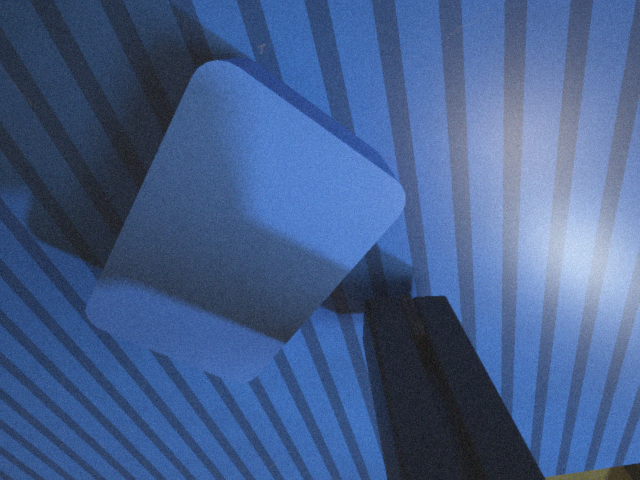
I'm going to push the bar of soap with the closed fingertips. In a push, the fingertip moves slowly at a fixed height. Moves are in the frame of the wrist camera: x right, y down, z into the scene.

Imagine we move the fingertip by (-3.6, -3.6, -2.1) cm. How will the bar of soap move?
It slides, and turns counterclockwise by about 30° (seen from above).

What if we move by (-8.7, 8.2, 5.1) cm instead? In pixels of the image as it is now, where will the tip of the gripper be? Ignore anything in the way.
(205, 455)
